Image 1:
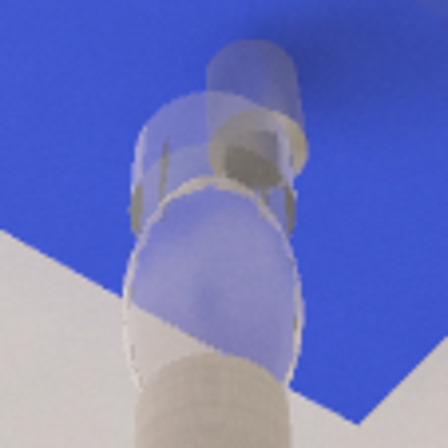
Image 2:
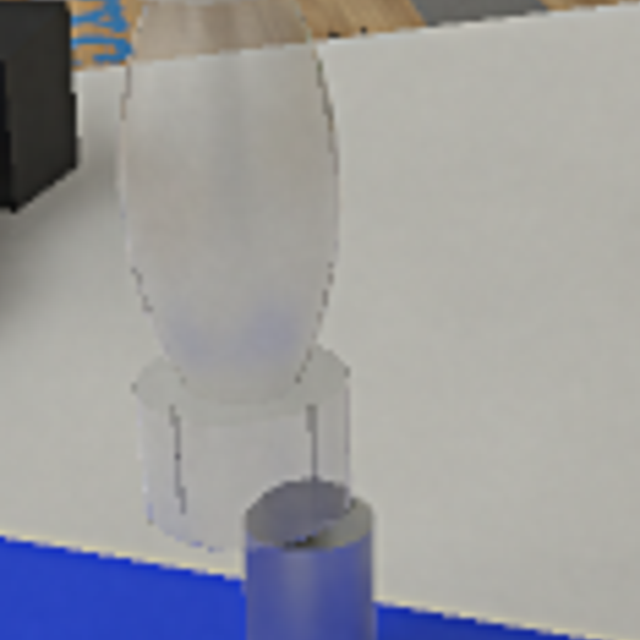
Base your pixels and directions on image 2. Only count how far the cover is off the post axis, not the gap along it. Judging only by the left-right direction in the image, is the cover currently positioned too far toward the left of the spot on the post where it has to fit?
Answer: Yes
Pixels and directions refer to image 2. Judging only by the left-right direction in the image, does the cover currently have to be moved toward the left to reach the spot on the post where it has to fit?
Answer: No
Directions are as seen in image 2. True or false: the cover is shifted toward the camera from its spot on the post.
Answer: True
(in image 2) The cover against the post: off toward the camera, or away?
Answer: toward the camera
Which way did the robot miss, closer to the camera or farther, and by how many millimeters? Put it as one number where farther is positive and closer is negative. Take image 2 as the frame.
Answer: -0.8 mm
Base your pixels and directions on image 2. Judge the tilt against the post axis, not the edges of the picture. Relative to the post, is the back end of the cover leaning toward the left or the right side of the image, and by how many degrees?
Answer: Toward the left side, 2 degrees
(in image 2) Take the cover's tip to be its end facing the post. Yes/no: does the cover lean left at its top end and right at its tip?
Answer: yes
